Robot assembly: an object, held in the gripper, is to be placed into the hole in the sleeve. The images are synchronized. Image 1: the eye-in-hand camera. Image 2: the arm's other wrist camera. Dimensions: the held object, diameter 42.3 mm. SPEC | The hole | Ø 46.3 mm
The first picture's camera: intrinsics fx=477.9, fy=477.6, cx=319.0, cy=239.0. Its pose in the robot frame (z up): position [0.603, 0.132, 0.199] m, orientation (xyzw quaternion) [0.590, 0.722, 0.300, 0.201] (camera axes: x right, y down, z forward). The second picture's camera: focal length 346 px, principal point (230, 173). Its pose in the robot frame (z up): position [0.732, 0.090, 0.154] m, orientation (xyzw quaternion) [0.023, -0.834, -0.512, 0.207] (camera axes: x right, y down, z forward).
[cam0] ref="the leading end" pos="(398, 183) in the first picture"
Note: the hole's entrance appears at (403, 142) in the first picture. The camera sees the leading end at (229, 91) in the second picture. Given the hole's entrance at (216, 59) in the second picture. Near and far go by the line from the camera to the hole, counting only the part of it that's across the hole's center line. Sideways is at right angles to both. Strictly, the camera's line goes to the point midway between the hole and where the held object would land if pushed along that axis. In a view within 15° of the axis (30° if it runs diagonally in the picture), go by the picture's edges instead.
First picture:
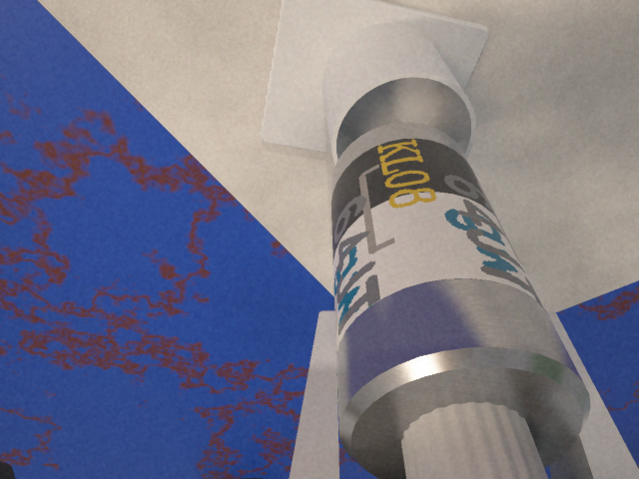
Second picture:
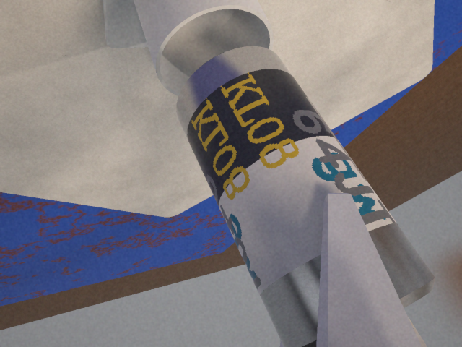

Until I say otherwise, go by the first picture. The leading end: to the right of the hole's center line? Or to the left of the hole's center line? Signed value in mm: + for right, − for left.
-6
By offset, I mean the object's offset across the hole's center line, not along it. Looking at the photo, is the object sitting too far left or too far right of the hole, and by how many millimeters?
Too far left, 6 mm
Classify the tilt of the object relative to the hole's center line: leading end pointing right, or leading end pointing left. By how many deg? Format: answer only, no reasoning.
right, 1.5 degrees
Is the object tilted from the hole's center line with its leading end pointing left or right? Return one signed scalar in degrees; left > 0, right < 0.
-1.5
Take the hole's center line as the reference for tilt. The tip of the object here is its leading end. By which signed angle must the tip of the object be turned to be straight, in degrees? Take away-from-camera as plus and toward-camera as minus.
-6.2°
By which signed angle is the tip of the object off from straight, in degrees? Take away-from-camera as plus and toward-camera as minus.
+6.2°
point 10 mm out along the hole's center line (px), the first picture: (409, 158)
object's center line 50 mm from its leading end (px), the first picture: (427, 294)
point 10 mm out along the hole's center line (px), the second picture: (224, 77)
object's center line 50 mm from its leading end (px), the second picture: (296, 207)
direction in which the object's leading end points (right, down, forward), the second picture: [-0.41, -0.80, 0.43]
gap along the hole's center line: 21 mm
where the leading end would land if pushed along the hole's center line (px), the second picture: (212, 49)
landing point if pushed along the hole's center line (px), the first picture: (386, 147)
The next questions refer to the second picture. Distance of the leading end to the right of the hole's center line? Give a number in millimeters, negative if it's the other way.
0
